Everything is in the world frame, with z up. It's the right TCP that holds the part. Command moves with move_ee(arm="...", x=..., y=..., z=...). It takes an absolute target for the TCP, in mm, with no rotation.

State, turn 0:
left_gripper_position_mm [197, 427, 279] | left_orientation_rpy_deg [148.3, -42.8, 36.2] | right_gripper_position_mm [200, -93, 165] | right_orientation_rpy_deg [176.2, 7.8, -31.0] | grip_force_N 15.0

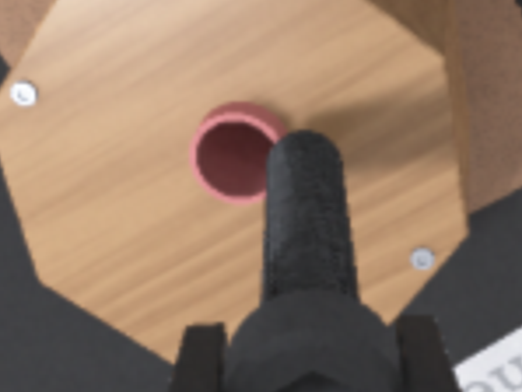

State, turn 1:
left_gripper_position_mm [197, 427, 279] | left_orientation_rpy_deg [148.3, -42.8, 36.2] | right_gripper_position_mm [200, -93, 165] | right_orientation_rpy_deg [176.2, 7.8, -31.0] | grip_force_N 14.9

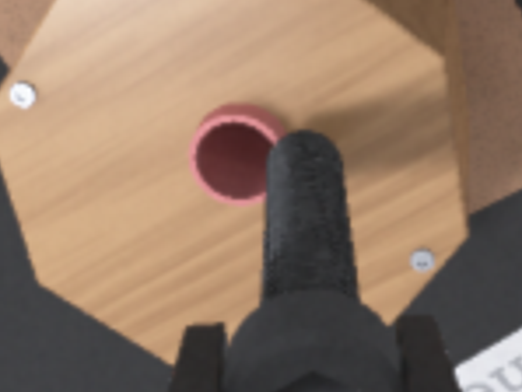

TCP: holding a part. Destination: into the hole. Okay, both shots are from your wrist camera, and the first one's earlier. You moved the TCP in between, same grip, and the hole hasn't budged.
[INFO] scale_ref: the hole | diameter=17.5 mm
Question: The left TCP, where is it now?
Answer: [197, 427, 279]

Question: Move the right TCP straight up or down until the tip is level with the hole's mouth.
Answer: move_ee(arm="right", x=200, y=-93, z=163)

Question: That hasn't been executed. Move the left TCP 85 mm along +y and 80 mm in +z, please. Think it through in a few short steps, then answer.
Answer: Now at [197, 427, 279]
Move by [0, 85, 80]
x: 197 + 0 = 197
y: 427 + 85 = 512
z: 279 + 80 = 359
=> move_ee(arm="left", x=197, y=512, z=359)
